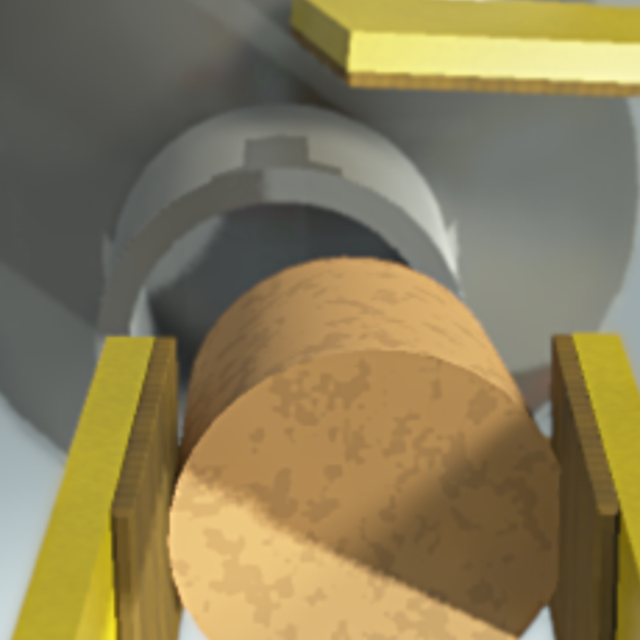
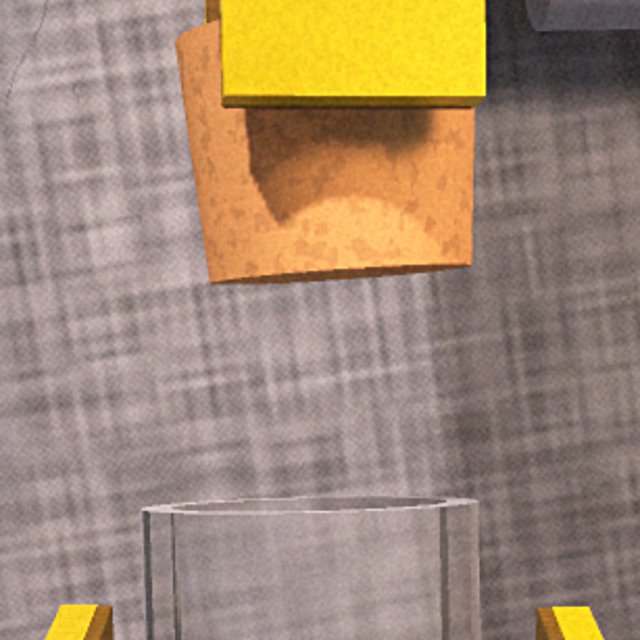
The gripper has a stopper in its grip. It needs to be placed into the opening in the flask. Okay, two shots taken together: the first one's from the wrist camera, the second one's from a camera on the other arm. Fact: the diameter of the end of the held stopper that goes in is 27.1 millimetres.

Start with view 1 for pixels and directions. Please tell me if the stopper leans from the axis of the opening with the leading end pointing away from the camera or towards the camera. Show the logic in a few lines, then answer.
Leading end at [345, 405]
20 mm back along its center line: [366, 517]
If it were straight, that would be at [354, 506]
The difference has a component of 12.3 px away from the camera
At about 12.64 px/mm, that's 12.3 / 12.64 = 1.0 mm
Its back end leans asin(1.0 / 20) = 3° that way, so its leading end points towards the camera
So: towards
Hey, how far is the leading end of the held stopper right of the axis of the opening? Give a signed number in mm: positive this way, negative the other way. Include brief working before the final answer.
Leading end at [345, 405], opening at [282, 348]
Gap along the axis ≈ 22.4 mm
Pushed straight in, it lands at [336, 314]
Its miss has a component of 55.4 px right
Scale that way ≈ 11.04 px/mm
Offset = 55.4 / 11.04 = 5.0 mm
So: 5.0
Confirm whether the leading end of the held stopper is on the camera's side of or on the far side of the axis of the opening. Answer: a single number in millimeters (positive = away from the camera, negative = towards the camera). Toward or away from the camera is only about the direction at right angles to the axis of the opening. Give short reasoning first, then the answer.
View 1: leading end at [345, 405], opening at [282, 348]
View 2: leading end at [340, 274], opening at [308, 504]
Let g be the gap along the axis, d the offset away from view 1's camera, and s the offset to the right in view 1
s ≈ 5.0 mm
In view 1 it looks 4.7 mm out along the axis: 0.34 g + 0.94 d - 0.03 s = 4.7
In view 2 it looks 22.2 mm out along the axis: 1.0 g - 0.01 d - 0.05 s = 22.2
Solving: g = 22.4 mm, d = -2.9 mm
So: -2.9
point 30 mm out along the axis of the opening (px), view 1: [286, 479]
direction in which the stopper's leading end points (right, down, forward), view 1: [-0.07, -0.36, 0.93]
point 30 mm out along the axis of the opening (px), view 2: [301, 203]
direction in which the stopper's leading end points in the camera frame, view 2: [0.07, 0.99, 0.12]
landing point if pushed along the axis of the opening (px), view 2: [345, 505]
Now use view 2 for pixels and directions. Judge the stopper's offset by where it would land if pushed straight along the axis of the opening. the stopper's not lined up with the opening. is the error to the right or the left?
to the right
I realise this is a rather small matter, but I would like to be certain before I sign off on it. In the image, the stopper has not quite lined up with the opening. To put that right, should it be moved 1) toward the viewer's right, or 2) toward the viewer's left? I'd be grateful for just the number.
2
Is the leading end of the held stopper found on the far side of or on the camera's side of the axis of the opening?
camera's side
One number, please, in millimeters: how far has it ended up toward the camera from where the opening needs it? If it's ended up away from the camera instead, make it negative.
+4.5 mm
